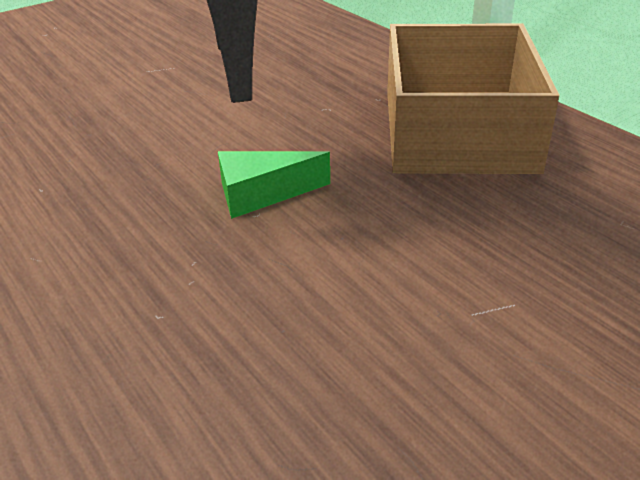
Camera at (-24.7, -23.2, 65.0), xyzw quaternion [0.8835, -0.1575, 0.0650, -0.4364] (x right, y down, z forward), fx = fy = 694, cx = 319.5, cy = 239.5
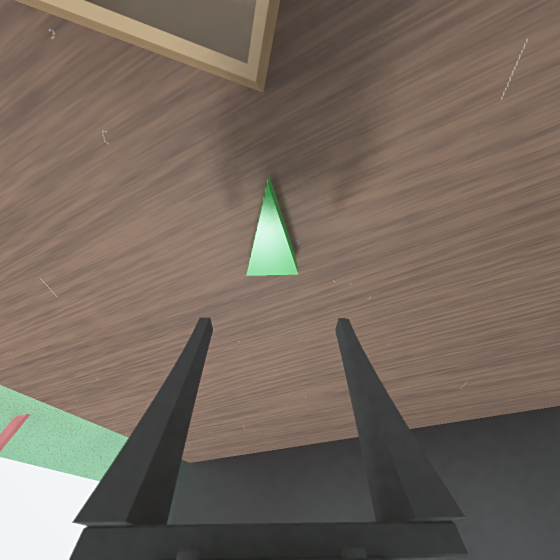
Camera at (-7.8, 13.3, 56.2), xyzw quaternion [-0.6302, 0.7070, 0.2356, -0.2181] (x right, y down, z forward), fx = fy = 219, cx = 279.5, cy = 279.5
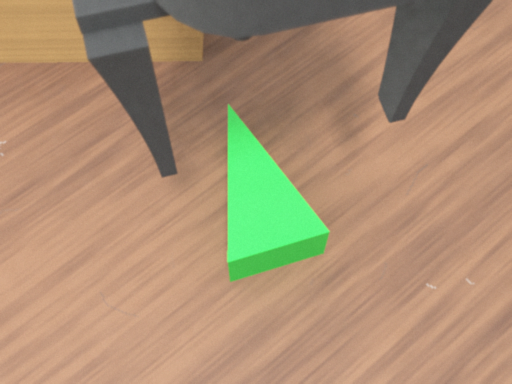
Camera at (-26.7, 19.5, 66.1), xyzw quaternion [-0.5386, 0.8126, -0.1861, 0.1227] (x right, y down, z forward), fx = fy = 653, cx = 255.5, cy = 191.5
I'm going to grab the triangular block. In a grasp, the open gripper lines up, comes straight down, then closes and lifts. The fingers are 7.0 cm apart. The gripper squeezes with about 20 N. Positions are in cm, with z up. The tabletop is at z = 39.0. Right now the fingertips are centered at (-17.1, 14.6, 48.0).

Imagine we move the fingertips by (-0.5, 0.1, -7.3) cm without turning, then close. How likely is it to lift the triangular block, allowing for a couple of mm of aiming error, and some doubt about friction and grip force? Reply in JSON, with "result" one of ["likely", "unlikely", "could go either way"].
{"result": "likely"}
